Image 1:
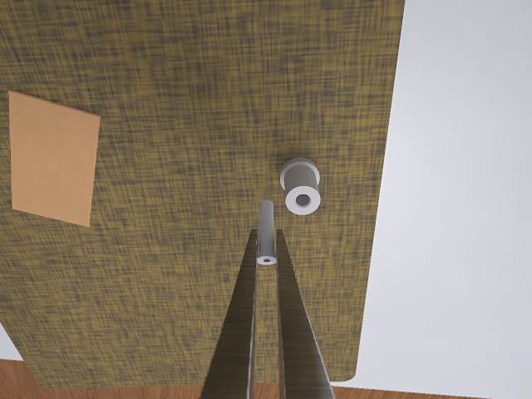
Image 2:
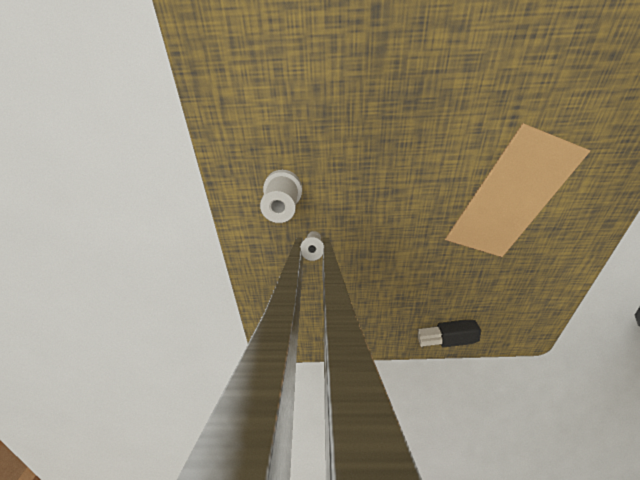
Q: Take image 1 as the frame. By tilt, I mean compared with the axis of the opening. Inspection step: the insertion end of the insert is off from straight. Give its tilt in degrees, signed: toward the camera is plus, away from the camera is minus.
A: 23°
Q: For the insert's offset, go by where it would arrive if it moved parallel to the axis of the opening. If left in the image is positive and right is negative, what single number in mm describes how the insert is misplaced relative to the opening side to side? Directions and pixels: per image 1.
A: +16.6 mm
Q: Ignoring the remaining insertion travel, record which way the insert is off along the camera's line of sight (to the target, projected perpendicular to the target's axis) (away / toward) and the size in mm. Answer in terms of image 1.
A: Toward, 9.5 mm
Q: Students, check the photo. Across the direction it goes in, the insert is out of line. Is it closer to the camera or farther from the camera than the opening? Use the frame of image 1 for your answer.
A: Closer
